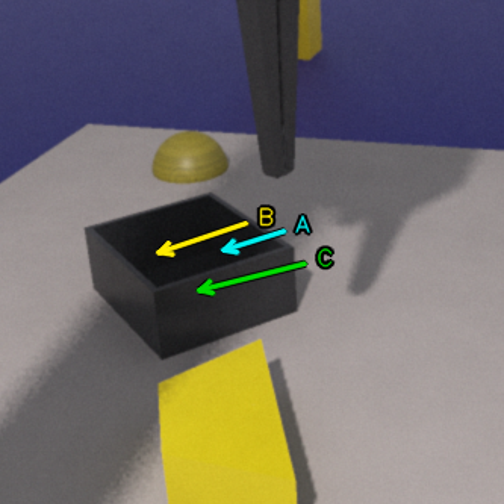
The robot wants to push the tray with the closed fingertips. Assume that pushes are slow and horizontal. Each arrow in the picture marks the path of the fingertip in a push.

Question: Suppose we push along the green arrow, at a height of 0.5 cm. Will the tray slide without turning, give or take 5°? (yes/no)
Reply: yes
